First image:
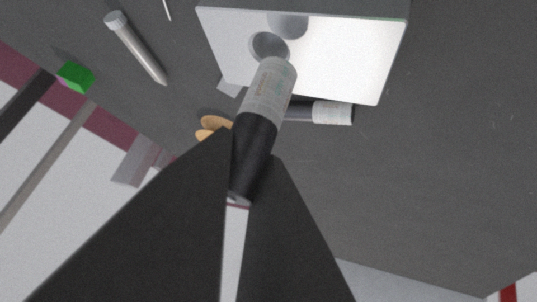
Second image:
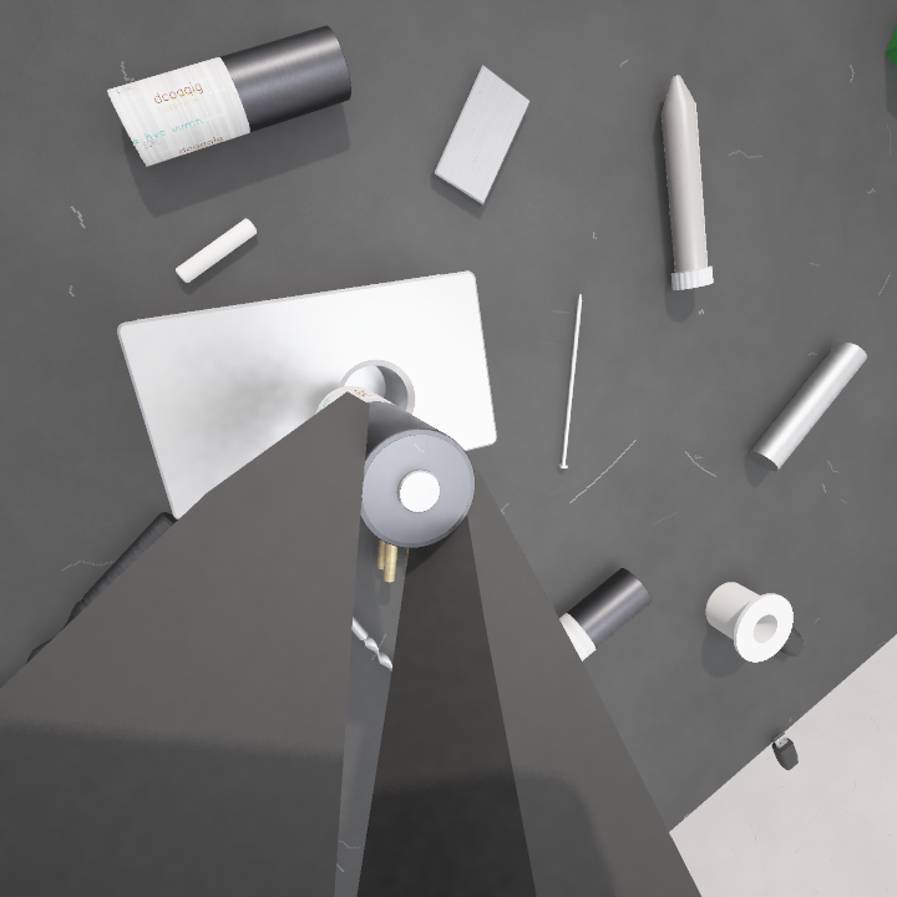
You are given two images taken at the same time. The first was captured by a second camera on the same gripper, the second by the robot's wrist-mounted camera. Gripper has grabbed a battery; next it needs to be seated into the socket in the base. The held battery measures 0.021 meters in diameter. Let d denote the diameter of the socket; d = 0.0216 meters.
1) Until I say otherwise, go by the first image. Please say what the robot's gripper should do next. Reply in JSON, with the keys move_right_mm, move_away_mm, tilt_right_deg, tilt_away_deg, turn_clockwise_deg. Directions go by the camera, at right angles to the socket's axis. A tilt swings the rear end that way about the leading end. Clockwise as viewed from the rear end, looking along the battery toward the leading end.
{"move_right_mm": -9.2, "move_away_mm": 6.6, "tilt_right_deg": 0, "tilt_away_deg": 0, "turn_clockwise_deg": 0}
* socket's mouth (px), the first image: [268, 50]
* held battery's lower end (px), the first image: [278, 71]
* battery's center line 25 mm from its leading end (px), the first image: [263, 109]
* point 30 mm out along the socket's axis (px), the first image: [251, 91]
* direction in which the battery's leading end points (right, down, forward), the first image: [0.31, -0.86, 0.40]
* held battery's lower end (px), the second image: [351, 422]
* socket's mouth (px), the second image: [376, 400]
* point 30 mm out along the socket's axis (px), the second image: [399, 414]
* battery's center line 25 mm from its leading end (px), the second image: [368, 439]
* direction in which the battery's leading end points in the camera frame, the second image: [-0.32, -0.20, 0.93]
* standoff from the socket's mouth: 1.66 cm
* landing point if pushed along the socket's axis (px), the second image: [343, 413]
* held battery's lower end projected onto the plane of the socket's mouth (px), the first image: [287, 49]

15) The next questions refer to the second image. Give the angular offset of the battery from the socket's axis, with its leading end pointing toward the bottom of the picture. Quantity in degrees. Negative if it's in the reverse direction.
0

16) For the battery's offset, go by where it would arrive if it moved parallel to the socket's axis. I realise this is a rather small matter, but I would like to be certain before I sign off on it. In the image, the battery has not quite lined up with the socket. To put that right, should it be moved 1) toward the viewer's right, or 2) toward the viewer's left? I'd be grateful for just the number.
1

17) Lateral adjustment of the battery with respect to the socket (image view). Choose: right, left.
Right
